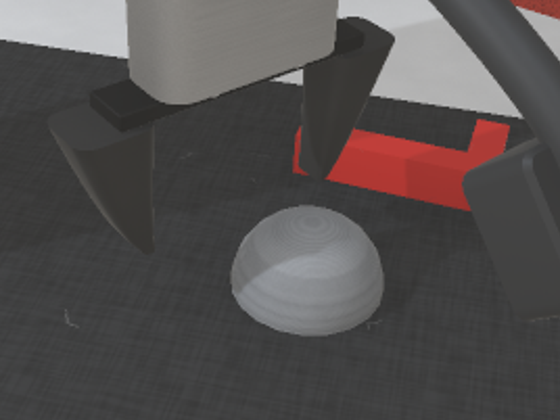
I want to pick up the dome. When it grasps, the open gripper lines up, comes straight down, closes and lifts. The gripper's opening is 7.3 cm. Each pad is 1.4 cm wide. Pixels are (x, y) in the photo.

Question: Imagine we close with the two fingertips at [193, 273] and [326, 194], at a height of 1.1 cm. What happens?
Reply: It slips out as the fingers close.
